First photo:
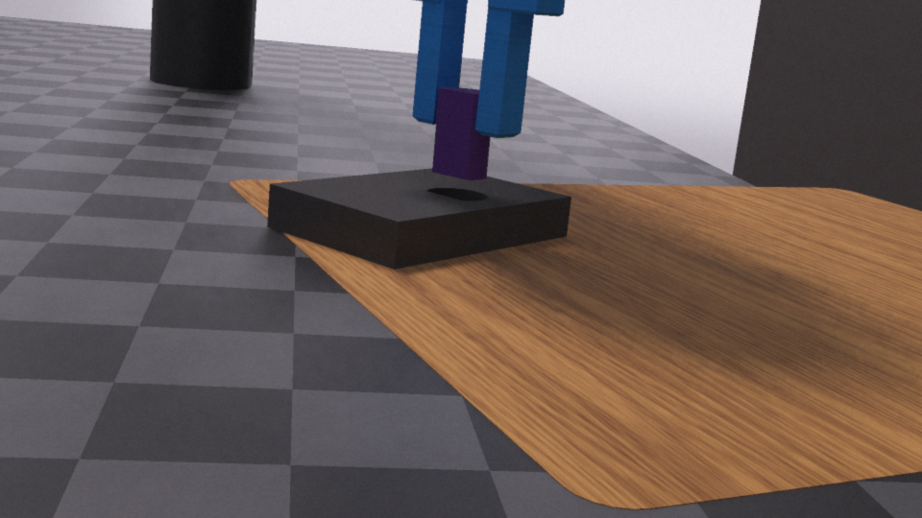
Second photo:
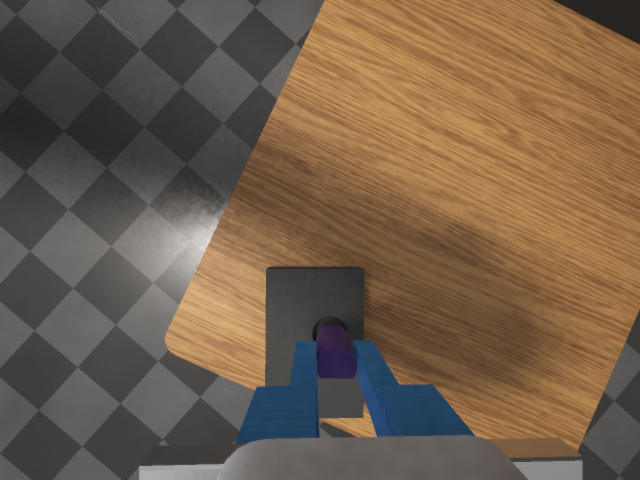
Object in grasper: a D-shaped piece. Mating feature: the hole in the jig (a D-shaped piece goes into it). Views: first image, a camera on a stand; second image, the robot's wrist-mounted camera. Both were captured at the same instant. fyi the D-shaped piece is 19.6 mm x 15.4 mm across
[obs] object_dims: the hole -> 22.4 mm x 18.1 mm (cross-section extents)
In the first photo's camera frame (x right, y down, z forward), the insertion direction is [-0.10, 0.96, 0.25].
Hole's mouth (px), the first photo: [457, 194]
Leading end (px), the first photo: [459, 174]
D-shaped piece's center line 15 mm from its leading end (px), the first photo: [462, 133]
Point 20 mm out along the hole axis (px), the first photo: [462, 138]
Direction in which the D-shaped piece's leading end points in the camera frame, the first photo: [-0.09, 0.97, 0.24]
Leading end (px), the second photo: [332, 340]
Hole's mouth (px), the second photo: [330, 334]
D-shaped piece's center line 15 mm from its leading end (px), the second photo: [334, 352]
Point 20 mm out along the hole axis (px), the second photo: [332, 348]
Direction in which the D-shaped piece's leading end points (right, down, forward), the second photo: [-0.02, 0.01, 1.00]
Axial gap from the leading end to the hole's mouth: 7.3 mm
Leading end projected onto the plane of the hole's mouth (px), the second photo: [331, 335]
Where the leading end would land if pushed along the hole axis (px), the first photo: [457, 194]
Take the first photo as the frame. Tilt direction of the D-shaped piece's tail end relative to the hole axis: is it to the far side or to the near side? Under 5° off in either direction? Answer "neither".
neither
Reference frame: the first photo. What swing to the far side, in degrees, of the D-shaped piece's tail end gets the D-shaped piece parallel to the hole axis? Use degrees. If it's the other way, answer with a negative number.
-1
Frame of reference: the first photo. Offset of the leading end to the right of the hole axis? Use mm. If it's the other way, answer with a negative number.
0.0
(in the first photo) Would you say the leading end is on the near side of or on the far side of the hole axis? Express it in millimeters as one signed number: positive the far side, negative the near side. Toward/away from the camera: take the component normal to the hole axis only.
-1.4
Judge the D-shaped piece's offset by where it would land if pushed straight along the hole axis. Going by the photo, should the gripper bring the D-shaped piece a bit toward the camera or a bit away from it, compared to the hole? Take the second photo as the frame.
A bit toward the camera, 1.2 mm.
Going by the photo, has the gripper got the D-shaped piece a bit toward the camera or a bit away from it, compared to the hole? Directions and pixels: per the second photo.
A bit away from the camera, 1.2 mm.
